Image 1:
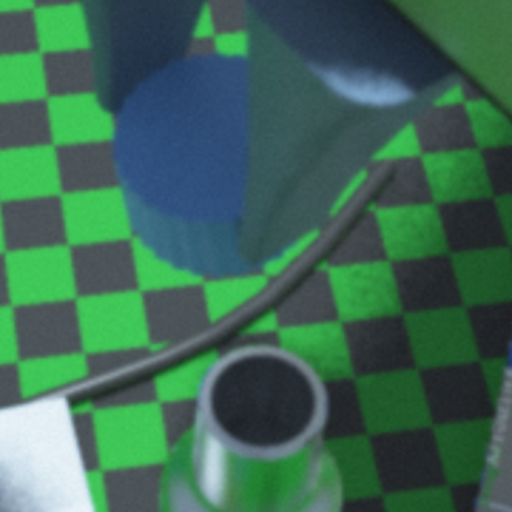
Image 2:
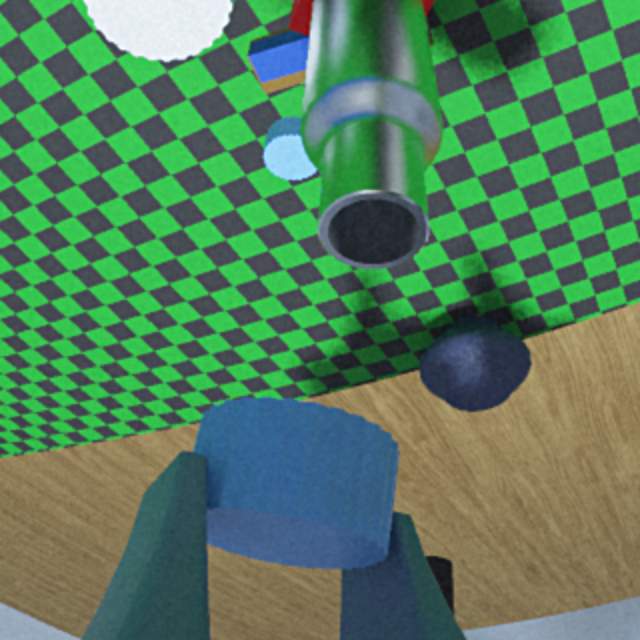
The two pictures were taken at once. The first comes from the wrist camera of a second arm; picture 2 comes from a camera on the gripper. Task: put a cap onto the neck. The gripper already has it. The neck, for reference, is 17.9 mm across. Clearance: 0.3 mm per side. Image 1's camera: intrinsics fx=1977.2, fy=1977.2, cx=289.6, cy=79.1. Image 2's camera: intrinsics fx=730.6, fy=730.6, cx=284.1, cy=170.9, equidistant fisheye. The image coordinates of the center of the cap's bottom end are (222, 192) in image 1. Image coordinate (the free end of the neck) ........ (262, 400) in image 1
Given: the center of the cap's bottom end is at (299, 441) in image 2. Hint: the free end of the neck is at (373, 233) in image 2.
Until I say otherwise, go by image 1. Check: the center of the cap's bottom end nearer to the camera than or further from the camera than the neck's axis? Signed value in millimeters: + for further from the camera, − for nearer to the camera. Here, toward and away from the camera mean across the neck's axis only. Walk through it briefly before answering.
Image 1: leading end at (222, 192), neck at (262, 400)
Image 2: leading end at (299, 441), neck at (373, 233)
Let g be the gap along the axis, d the offset away from image 1's camera, and s the offset to the right in image 1
s ≈ -8.1 mm
In image 1 it looks 24.5 mm out along the axis: 0.5 g + 0.86 d + 0.03 s = 24.5
In image 2 it looks 25.1 mm out along the axis: 0.7 g - 0.7 d - 0.12 s = 25.1
Solving: g = 40.0 mm, d = 5.5 mm
So: 5.5
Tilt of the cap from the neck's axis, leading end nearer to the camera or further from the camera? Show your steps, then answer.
Leading end at (222, 192)
10 mm back along its center line: (215, 148)
If it were straight, that would be at (226, 143)
The difference has a component of 5.9 px nearer to the camera
At about 6.66 px/mm, that's 5.9 / 6.66 = 0.9 mm
Its rear end leans asin(0.9 / 10) = 5° that way, so its leading end points further from the camera
So: further
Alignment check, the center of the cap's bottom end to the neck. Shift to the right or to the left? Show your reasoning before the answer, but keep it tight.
Leading end at (222, 192), neck at (262, 400)
Gap along the axis ≈ 39.8 mm
Pushed straight on, it lands at (208, 359)
Its miss has a component of 58.6 px to the left
Scale that way ≈ 7.23 px/mm
Offset = 58.6 / 7.23 = 8.1 mm
So: right
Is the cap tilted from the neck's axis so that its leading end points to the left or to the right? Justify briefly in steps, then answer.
Leading end at (222, 192)
10 mm back along its center line: (215, 148)
If it were straight, that would be at (226, 143)
The difference has a component of 10.4 px to the left
At about 8.36 px/mm, that's 10.4 / 8.36 = 1.2 mm
Its rear end leans asin(1.2 / 10) = 7° that way, so its leading end points to the right
So: right
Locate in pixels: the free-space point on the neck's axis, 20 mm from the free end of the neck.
(272, 322)
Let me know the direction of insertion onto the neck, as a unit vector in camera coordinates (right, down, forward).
[-0.08, 0.63, 0.77]
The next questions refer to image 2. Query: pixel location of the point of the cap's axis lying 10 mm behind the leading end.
(284, 519)
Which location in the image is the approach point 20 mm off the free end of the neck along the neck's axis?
(374, 333)
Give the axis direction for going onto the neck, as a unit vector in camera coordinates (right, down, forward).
[0.08, -0.64, 0.76]
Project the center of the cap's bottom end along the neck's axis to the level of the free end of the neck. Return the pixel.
(316, 215)
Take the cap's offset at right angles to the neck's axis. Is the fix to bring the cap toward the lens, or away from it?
Away from the lens, 3.6 mm.
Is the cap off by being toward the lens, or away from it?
Toward the lens, 3.6 mm.
